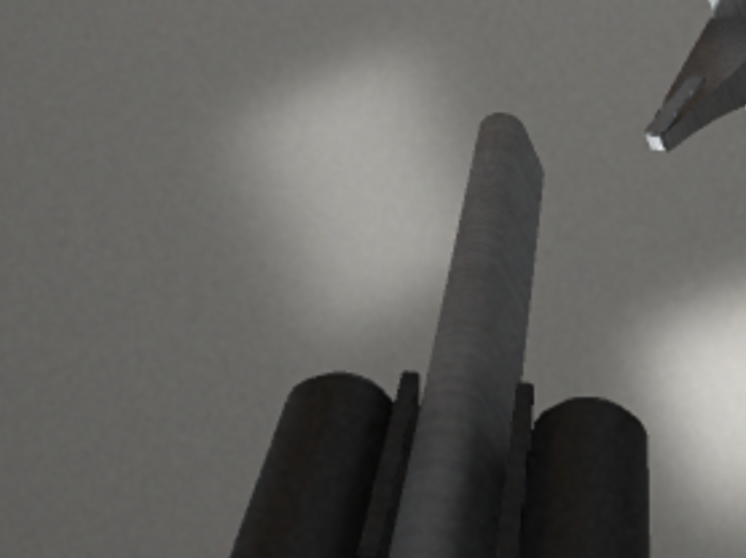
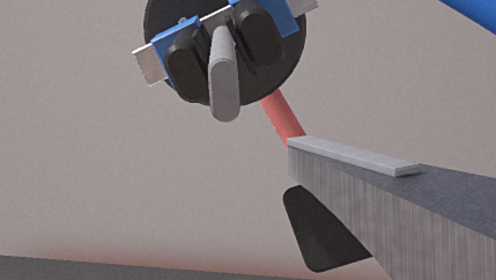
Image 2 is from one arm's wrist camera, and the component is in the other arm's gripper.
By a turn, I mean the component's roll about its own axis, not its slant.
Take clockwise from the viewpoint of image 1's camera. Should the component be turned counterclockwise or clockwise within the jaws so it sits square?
clockwise
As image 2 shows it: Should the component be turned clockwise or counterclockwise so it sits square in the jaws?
counterclockwise
